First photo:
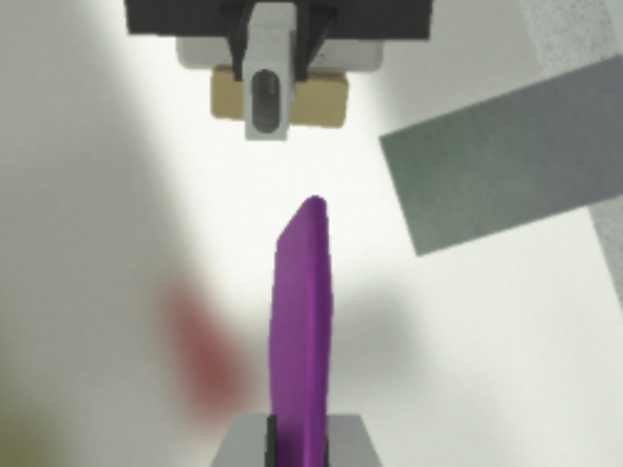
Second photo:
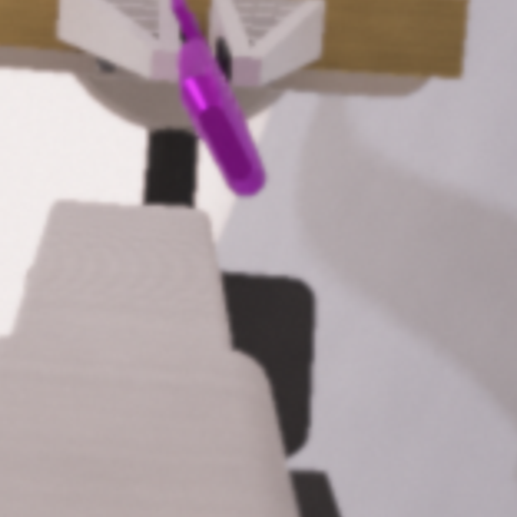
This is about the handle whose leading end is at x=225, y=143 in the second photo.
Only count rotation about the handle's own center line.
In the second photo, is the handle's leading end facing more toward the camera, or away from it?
toward
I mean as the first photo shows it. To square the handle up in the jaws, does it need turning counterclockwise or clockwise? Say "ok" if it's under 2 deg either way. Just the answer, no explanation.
counterclockwise
